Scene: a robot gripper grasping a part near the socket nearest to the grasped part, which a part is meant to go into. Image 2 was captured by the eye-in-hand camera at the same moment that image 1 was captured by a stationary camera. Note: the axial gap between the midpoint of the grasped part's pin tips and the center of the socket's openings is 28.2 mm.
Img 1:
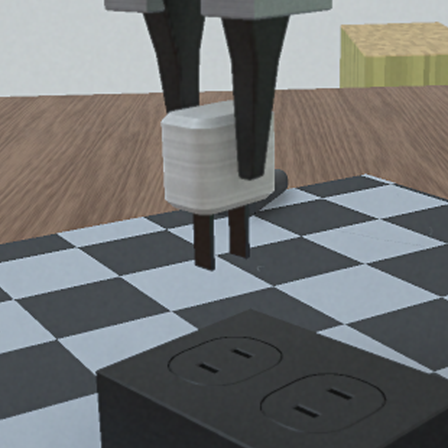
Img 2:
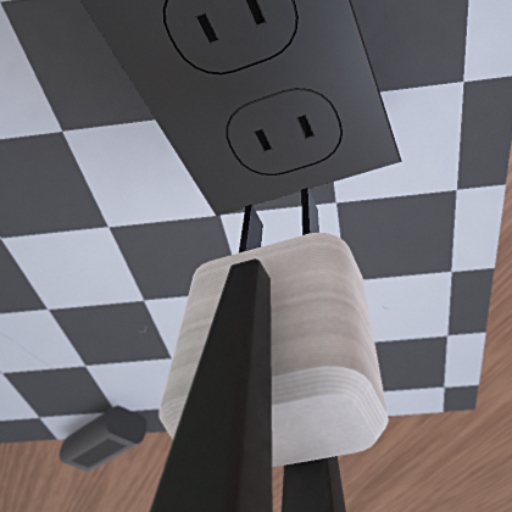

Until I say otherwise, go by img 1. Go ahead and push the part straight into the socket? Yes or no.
Yes. It's lined up and straight, so slide it straight in.
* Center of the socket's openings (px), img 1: (225, 359)
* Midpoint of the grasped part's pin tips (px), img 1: (222, 262)
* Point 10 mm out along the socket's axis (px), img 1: (224, 326)
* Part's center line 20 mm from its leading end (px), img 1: (220, 189)
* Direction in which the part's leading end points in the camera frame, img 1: [0.04, 0.95, 0.30]
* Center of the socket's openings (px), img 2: (284, 134)
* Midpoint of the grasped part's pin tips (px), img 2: (281, 206)
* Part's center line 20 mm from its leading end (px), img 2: (278, 288)
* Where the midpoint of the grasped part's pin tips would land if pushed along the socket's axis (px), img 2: (284, 134)
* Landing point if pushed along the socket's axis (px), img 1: (225, 359)
